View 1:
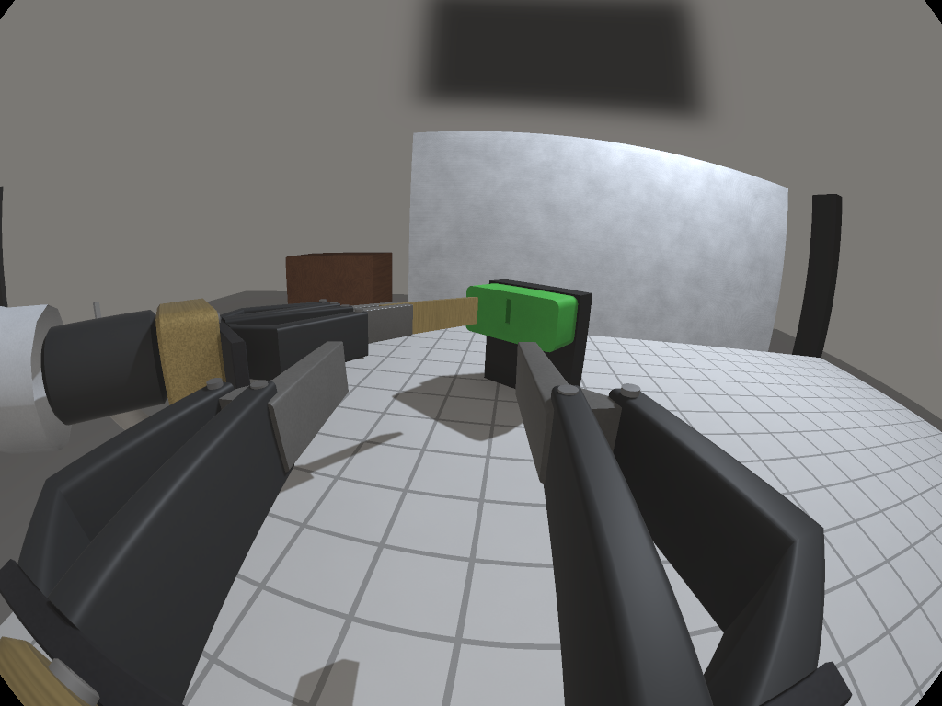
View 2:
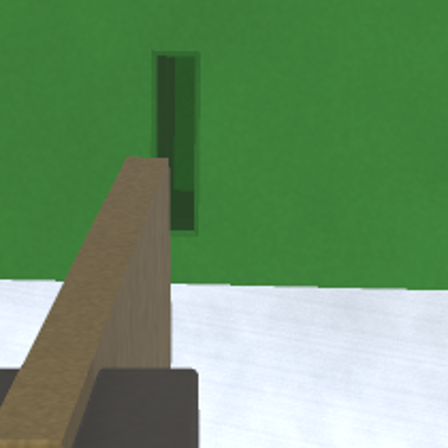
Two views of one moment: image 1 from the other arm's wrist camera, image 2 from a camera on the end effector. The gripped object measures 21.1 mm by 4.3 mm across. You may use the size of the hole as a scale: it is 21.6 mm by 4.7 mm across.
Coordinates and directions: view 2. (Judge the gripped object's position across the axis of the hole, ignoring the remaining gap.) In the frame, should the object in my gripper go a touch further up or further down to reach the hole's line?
up
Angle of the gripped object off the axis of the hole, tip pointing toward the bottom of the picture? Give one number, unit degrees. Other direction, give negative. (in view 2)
-3
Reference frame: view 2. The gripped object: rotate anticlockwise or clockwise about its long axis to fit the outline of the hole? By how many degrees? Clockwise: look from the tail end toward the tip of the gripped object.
Clockwise, 1°
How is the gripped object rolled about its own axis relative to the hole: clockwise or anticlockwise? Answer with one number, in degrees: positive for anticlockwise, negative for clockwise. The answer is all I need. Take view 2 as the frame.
1
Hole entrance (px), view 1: (507, 311)
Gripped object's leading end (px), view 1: (475, 310)
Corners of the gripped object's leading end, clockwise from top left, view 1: (474, 296), (478, 297), (477, 323), (472, 322)
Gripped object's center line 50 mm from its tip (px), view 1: (428, 315)
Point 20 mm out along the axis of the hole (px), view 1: (493, 314)
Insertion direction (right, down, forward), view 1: [0.66, -0.20, 0.72]
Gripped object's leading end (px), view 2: (149, 259)
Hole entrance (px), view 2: (175, 144)
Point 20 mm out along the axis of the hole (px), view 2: (164, 165)
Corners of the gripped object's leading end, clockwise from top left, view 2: (126, 156), (169, 157), (172, 359), (131, 358)
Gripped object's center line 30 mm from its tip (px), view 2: (124, 337)
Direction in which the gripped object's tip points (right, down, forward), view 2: [0.01, -0.29, 0.96]
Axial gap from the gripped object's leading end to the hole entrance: 43.7 mm
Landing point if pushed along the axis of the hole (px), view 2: (176, 197)
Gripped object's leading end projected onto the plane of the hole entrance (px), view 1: (507, 304)
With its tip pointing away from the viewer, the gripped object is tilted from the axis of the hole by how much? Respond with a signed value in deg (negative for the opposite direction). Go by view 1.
1
